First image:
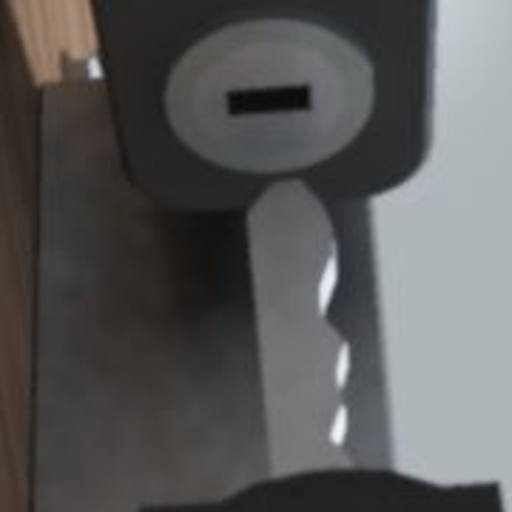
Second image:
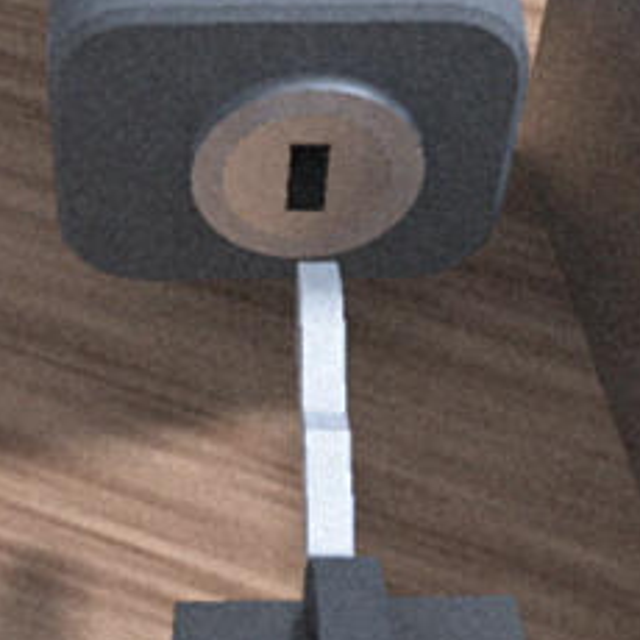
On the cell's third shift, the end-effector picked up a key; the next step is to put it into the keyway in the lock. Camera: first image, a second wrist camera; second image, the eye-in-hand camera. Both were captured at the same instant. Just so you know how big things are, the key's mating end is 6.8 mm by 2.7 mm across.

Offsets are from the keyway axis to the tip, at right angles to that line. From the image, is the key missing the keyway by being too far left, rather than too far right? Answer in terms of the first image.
No
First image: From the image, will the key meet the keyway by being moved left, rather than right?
Yes
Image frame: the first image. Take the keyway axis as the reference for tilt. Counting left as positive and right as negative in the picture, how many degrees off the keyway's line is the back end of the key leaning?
-2°
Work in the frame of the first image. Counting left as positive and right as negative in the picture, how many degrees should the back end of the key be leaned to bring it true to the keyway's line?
2°
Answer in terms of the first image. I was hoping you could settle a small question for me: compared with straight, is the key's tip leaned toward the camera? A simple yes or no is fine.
No
